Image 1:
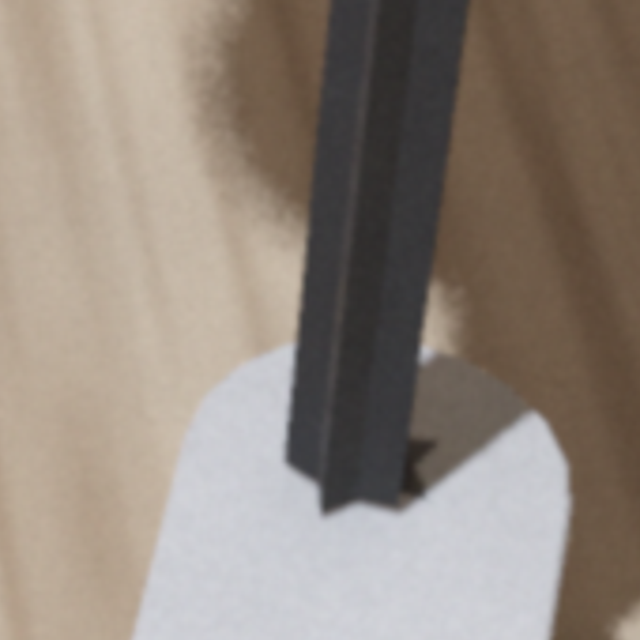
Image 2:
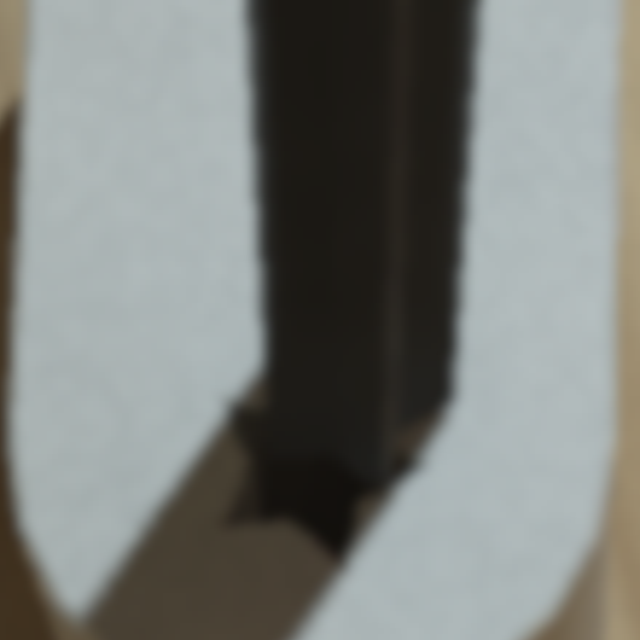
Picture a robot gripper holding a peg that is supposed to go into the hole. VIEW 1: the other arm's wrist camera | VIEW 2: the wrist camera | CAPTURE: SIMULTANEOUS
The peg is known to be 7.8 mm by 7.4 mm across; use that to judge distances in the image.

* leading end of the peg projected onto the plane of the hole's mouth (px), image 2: (351, 410)
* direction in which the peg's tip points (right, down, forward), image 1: [0.02, 0.65, 0.76]
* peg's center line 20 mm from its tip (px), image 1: (377, 239)
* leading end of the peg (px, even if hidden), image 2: (351, 407)
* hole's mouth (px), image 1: (377, 458)
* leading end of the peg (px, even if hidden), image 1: (348, 476)
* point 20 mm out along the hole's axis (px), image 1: (423, 223)
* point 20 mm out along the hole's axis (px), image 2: (282, 257)
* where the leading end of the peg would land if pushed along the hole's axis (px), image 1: (347, 479)
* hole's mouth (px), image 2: (312, 464)
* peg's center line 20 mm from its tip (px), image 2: (352, 191)
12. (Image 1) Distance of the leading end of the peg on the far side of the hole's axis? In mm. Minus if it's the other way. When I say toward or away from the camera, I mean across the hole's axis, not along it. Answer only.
-2.3
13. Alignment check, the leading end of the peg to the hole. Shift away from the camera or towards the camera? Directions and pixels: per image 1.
away
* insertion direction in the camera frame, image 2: [0.02, 0.19, 0.98]
